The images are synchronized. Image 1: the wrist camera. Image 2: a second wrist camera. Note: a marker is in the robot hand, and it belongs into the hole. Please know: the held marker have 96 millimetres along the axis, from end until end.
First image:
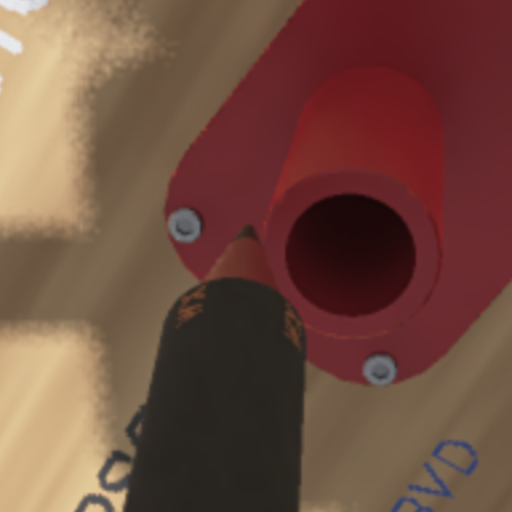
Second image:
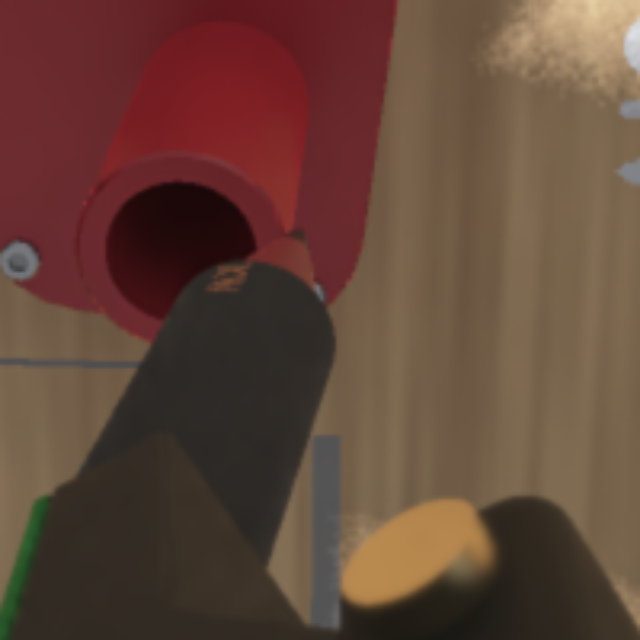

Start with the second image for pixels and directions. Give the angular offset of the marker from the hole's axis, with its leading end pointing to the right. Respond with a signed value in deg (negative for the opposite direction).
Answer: 6
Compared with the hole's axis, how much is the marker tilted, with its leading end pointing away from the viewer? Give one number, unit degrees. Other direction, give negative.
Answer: 1
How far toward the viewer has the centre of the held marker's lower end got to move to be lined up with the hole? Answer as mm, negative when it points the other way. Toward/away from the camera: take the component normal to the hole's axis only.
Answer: -4
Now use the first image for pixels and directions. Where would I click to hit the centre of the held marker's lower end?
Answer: [248, 230]
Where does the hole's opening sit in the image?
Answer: [350, 256]
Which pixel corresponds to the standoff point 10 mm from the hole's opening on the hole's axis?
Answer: [344, 292]
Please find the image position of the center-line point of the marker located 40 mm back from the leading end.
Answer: [221, 441]
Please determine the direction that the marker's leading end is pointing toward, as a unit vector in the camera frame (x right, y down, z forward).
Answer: [-0.03, -0.45, 0.89]
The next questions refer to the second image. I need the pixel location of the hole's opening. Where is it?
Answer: [181, 253]
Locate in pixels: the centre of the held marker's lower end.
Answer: [298, 235]
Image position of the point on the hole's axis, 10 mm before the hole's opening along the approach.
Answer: [168, 299]
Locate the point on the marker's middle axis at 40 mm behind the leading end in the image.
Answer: [209, 434]
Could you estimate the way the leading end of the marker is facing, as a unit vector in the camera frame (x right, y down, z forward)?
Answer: [0.14, -0.30, 0.94]
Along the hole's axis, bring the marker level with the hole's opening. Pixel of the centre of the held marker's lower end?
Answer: [298, 228]
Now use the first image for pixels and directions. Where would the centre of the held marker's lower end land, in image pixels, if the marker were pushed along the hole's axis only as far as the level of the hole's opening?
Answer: [250, 225]
